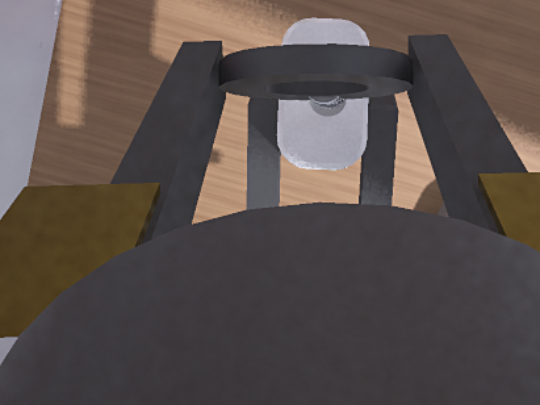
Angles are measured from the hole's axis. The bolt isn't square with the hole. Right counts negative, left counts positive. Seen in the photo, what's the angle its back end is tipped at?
8°

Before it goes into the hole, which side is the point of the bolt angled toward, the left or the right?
It's angled toward the right.
